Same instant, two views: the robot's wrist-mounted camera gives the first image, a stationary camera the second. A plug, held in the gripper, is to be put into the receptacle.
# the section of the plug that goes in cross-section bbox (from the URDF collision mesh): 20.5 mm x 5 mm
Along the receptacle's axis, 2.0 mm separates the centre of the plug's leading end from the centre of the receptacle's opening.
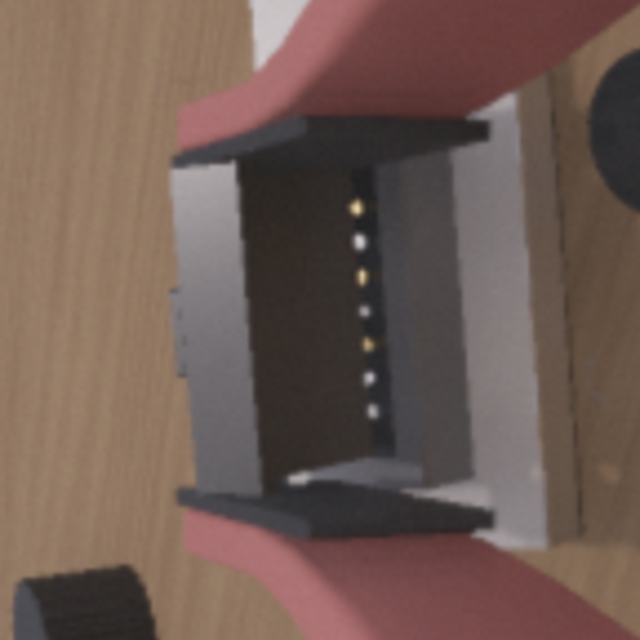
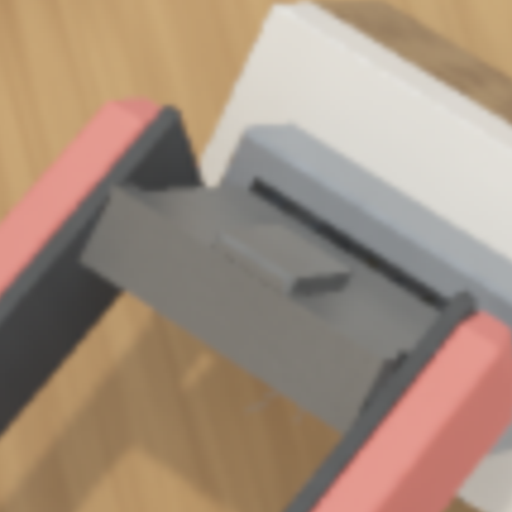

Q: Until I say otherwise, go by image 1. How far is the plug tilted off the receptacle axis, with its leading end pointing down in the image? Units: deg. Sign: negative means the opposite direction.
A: 0
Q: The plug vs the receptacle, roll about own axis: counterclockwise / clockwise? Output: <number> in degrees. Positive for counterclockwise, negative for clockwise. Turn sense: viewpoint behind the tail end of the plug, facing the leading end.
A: 0
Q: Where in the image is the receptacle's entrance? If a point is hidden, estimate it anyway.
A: [352, 312]
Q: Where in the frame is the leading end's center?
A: [335, 314]
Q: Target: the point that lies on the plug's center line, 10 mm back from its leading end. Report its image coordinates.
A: [252, 326]
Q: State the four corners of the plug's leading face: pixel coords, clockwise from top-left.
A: [296, 174], [353, 169], [375, 455], [318, 456]
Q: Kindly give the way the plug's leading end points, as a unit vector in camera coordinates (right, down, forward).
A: [0.51, -0.15, 0.85]
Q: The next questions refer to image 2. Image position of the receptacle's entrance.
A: [359, 290]
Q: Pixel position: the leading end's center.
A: [344, 292]
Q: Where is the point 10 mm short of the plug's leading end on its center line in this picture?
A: [263, 304]
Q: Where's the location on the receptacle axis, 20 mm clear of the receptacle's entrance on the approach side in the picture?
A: [193, 316]
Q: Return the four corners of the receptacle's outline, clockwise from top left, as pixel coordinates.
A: [254, 175], [503, 333], [466, 408], [220, 249]
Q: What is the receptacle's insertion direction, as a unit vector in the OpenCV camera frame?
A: [0.33, -0.03, 0.94]
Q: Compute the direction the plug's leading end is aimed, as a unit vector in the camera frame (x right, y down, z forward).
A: [0.33, -0.03, 0.94]
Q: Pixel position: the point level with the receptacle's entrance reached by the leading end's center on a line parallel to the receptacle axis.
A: [360, 289]
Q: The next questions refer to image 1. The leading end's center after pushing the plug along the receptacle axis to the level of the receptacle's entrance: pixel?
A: [351, 312]
